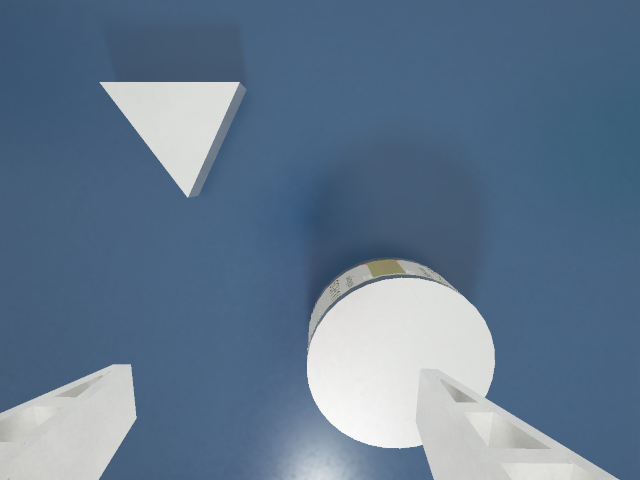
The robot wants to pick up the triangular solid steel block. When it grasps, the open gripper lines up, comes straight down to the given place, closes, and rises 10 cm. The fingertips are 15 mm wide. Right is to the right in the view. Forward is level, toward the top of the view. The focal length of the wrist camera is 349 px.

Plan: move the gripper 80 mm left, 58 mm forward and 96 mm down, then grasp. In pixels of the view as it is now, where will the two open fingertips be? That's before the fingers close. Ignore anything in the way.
[57, 162] and [205, 165]

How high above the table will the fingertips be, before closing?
3 mm

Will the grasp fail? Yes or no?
Yes

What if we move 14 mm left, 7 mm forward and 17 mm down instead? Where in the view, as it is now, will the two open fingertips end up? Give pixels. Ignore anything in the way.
[114, 336] and [357, 339]

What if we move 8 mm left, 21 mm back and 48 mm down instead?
[181, 363] and [361, 366]

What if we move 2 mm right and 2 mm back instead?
[143, 399] and [425, 403]

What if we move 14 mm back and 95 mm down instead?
[229, 302] and [366, 304]

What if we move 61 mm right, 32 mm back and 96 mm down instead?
[345, 333] and [477, 335]

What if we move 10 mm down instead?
[153, 368] and [407, 372]

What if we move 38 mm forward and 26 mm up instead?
[20, 281] and [477, 288]

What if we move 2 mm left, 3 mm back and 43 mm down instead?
[187, 326] and [379, 329]
